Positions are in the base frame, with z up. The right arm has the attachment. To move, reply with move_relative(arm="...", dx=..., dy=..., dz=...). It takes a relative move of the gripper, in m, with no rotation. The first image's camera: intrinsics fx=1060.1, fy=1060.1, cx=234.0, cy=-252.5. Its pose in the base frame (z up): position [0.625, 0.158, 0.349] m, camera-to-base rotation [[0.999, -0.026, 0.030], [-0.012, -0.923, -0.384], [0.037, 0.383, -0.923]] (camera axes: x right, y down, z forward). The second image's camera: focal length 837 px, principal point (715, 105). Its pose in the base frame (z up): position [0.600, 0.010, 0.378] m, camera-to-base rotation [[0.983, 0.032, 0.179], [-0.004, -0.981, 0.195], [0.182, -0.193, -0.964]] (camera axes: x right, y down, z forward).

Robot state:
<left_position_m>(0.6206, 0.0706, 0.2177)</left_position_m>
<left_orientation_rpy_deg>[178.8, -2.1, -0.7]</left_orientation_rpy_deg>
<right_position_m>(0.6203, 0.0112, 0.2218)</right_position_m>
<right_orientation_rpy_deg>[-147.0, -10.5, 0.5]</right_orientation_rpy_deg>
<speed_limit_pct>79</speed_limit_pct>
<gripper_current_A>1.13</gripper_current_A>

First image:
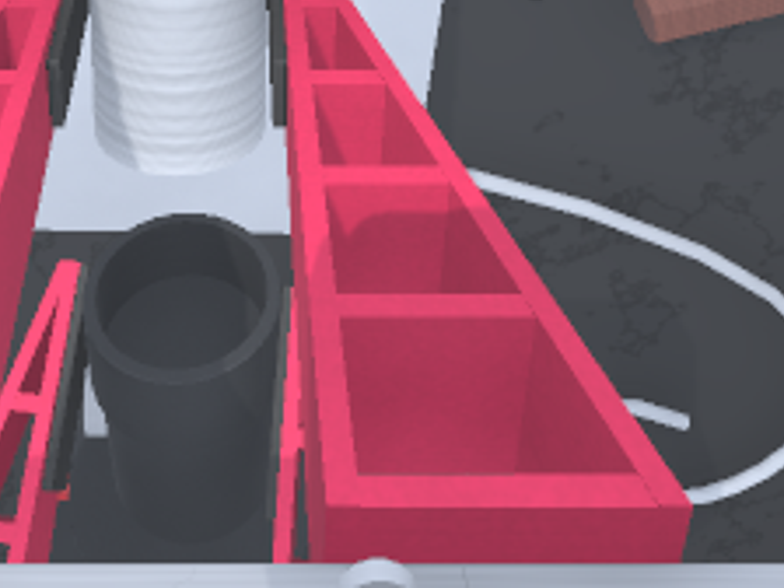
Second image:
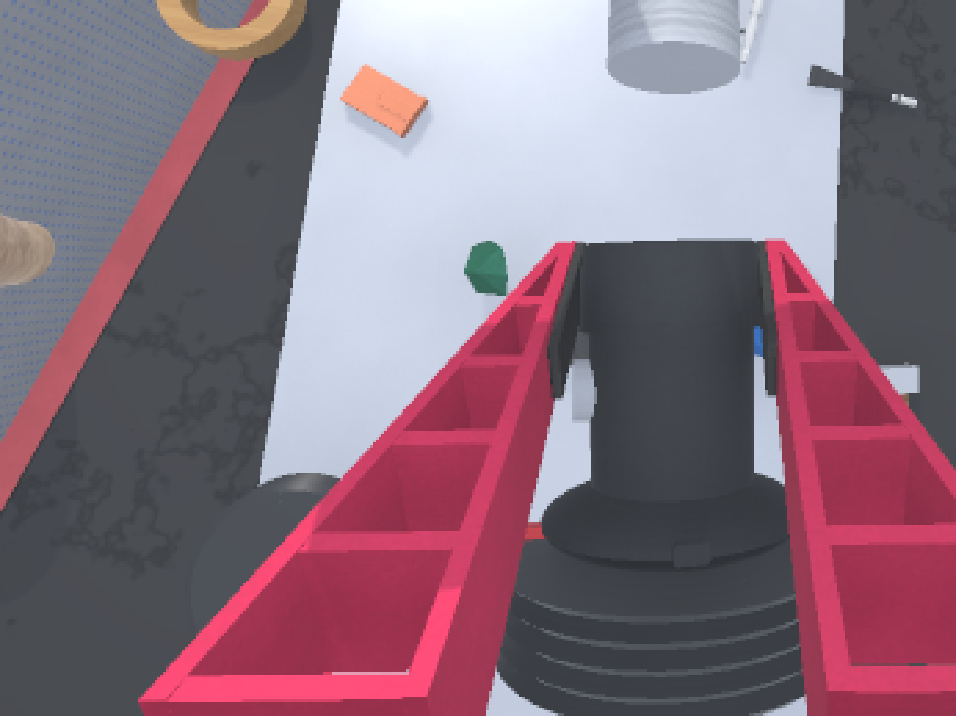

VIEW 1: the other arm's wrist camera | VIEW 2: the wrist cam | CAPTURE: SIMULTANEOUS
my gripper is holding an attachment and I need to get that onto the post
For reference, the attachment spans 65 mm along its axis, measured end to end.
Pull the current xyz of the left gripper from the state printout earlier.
(0.6206, 0.0706, 0.2177)
